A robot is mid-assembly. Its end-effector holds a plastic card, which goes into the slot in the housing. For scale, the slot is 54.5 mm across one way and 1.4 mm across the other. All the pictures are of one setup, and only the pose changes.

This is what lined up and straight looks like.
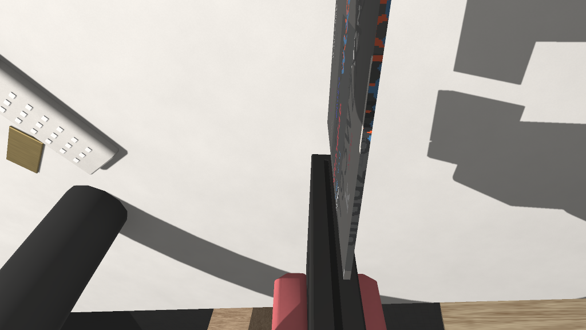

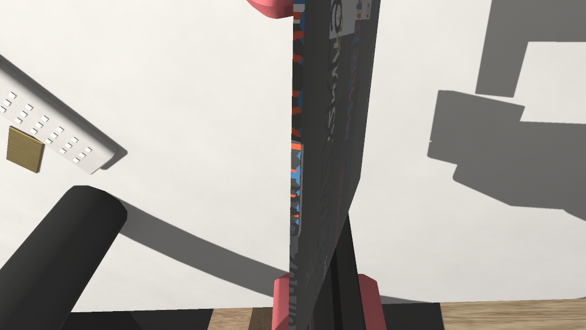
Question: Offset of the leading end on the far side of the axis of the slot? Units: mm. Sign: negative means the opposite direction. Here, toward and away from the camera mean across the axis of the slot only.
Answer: -9

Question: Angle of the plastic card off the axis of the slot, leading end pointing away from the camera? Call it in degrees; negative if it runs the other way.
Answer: -5
